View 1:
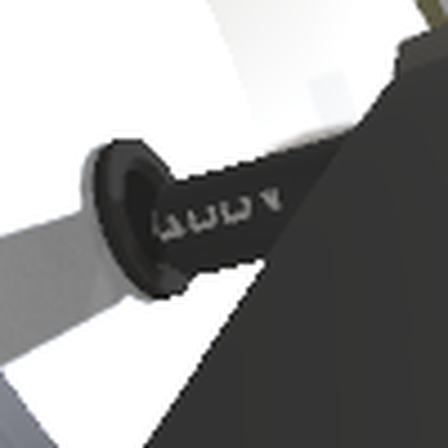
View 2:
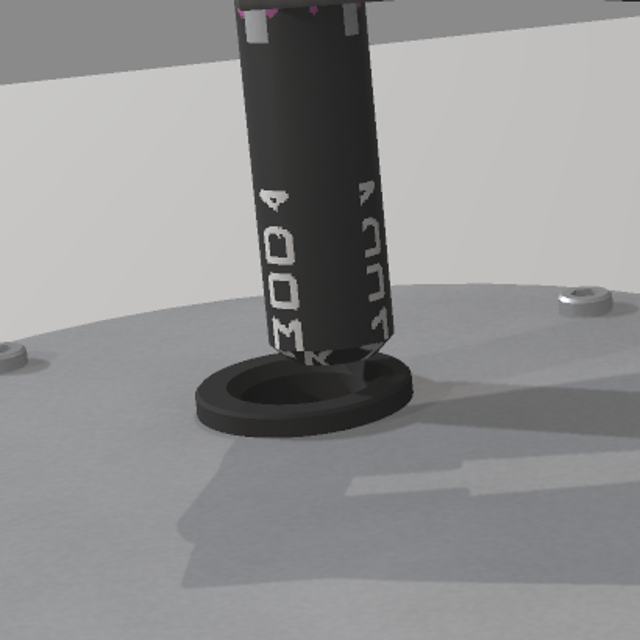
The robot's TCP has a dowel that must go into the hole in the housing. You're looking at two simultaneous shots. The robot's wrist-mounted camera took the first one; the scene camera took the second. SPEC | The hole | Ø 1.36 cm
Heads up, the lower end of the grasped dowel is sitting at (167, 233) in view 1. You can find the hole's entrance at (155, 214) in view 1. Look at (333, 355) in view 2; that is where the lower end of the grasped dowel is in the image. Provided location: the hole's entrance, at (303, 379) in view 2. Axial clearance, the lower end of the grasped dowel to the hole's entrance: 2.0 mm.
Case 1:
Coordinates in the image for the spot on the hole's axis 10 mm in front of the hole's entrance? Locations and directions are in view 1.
(217, 192)
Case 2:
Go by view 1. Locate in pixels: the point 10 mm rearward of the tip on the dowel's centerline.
(233, 216)
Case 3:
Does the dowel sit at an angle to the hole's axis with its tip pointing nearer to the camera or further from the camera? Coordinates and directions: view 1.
nearer
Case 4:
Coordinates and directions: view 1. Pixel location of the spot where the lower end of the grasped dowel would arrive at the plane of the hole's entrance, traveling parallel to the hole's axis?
(155, 237)
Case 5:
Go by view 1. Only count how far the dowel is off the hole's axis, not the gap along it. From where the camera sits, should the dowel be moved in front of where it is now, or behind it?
behind
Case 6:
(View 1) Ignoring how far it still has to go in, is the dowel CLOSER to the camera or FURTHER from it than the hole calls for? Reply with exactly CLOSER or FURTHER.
CLOSER
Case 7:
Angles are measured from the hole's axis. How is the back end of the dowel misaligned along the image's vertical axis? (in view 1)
Tilted down
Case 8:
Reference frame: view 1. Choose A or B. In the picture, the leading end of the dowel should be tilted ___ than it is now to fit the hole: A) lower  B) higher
A
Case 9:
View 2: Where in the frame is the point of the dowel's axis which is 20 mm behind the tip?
(315, 170)
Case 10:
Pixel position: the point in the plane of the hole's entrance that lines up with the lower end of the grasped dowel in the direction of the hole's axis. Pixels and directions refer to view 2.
(335, 372)
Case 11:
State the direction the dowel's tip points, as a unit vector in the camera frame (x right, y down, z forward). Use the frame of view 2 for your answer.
[0.07, 0.97, 0.24]
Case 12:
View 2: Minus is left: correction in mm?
-3.5 mm
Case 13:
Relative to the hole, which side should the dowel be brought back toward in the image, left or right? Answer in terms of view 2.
Left
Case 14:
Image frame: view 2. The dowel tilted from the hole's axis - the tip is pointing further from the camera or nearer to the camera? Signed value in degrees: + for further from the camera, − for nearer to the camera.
-4.6
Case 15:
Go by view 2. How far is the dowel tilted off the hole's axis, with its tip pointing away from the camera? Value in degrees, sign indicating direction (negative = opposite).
-4.6
